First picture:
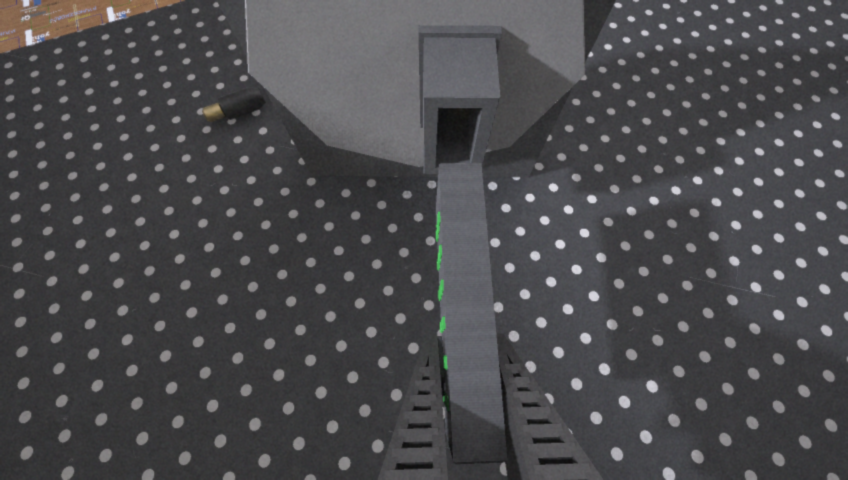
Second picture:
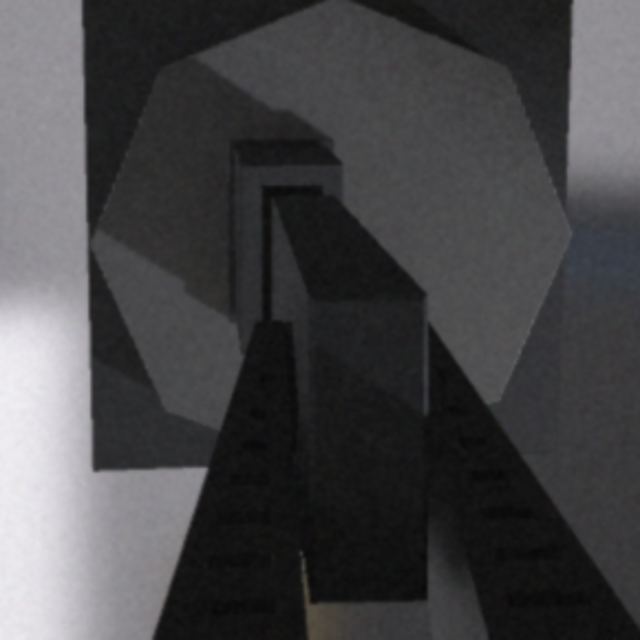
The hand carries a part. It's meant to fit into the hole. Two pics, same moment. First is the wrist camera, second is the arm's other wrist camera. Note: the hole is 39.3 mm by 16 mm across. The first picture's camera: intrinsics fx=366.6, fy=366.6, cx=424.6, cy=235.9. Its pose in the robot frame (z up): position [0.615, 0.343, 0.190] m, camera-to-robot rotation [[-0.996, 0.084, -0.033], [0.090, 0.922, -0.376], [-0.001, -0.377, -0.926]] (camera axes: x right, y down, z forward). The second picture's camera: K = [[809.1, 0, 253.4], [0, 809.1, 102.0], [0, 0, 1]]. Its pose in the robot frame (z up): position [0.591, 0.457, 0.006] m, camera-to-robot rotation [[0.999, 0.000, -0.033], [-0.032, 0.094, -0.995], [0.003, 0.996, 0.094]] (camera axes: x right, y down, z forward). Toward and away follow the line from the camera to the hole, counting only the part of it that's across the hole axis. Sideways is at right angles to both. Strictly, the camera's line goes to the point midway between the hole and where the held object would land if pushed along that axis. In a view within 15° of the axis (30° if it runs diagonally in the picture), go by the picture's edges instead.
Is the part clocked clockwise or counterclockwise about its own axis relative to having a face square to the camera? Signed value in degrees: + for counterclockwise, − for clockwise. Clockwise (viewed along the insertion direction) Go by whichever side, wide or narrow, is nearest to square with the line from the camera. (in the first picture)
-6
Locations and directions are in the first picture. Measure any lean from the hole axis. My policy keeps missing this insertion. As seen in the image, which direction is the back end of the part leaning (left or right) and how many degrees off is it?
Right, 2 degrees
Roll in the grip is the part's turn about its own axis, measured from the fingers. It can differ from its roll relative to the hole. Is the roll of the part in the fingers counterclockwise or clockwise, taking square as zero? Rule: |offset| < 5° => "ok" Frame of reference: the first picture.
ok
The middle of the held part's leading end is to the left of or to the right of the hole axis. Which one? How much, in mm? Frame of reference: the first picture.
Left, 0.5 mm
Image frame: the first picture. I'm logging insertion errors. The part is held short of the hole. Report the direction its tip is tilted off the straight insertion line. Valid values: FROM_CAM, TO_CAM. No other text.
TO_CAM
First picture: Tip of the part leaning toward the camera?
Yes
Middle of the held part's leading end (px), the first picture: (455, 186)
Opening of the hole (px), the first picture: (456, 141)
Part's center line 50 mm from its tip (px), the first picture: (463, 315)
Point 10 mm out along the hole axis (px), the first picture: (456, 162)
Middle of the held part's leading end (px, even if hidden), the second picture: (303, 276)
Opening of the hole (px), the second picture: (292, 260)
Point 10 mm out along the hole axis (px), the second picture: (297, 272)
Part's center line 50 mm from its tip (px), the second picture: (329, 344)
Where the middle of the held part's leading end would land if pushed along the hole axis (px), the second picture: (293, 252)
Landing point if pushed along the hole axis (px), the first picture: (454, 144)
